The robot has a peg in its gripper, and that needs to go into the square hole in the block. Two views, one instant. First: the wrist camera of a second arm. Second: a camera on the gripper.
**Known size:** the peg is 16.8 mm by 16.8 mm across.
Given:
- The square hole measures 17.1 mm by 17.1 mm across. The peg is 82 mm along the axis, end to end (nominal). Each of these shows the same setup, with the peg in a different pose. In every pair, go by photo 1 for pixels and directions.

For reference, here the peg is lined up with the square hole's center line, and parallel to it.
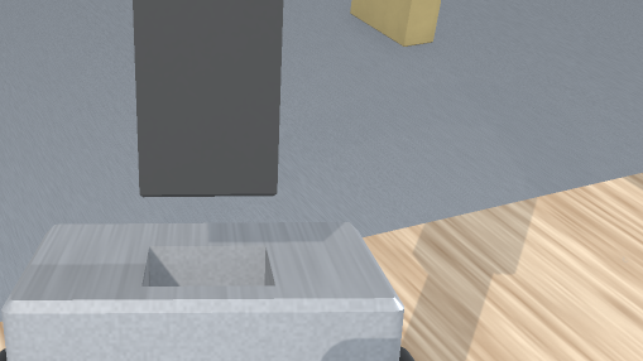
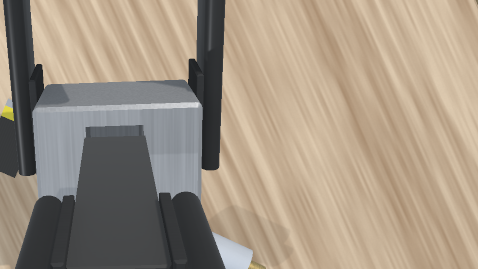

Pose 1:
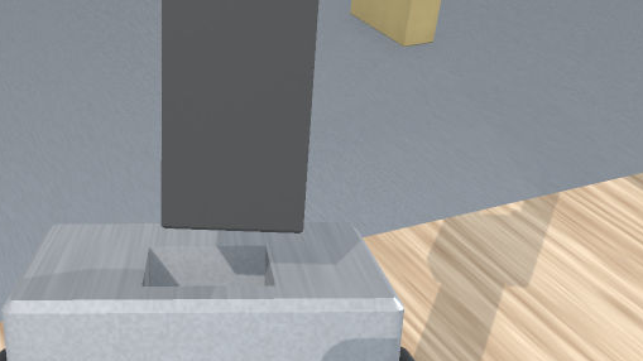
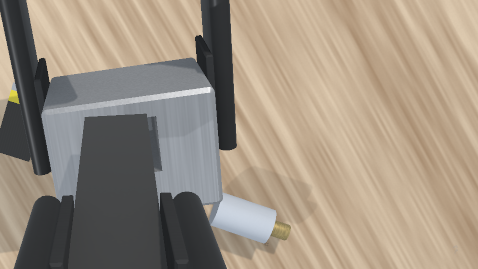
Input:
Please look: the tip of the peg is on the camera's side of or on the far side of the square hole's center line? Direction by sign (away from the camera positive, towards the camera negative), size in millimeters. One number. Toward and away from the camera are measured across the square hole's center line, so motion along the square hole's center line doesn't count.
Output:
-4.7

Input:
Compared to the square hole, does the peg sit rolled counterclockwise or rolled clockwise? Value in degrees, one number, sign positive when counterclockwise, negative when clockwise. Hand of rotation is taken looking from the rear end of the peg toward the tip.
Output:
-5

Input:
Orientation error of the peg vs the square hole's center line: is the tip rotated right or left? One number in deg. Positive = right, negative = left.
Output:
-1

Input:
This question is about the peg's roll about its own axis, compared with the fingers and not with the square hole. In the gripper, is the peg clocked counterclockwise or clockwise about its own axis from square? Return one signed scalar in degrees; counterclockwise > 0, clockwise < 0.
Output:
1
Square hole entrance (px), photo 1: (207, 264)
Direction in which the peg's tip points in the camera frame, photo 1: [-0.01, 0.93, 0.36]

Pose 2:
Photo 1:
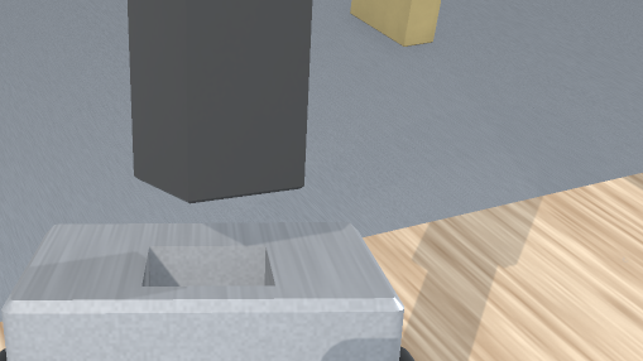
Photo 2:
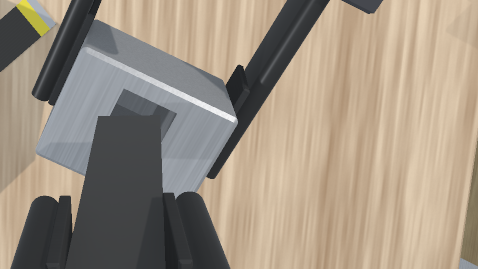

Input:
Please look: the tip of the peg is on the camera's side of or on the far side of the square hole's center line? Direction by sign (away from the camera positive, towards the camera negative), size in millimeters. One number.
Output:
2.0

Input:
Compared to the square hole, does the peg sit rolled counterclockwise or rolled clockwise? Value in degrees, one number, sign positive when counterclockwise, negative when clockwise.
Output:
27

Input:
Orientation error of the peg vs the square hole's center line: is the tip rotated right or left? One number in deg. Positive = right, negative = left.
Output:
0

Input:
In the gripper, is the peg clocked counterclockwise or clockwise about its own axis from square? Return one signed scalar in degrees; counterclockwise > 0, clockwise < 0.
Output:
0
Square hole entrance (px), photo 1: (207, 264)
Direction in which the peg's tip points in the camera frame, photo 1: [0.01, 0.92, 0.40]

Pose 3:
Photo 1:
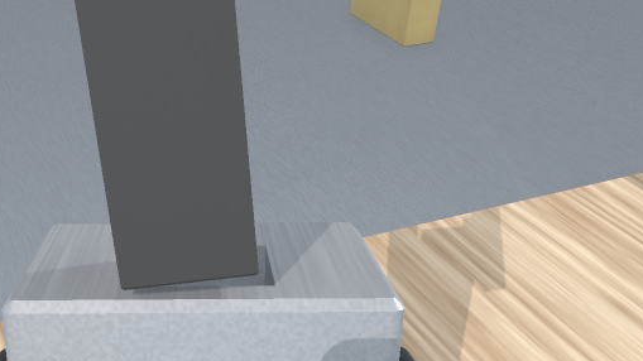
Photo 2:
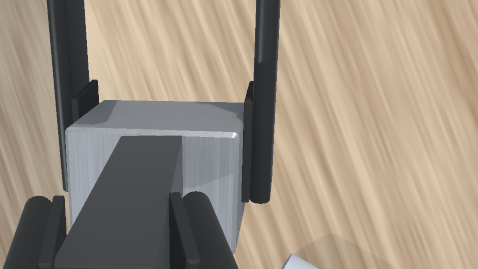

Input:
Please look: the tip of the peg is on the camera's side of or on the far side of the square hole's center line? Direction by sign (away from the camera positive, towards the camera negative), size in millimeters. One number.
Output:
-5.3

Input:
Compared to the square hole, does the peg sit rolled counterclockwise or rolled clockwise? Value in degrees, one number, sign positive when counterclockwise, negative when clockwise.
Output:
1

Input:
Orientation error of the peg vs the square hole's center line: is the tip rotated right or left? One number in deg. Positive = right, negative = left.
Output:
6

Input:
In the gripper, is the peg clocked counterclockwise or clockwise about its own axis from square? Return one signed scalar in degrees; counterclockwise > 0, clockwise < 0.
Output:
1
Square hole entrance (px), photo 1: (207, 264)
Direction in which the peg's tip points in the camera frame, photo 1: [0.12, 0.91, 0.40]
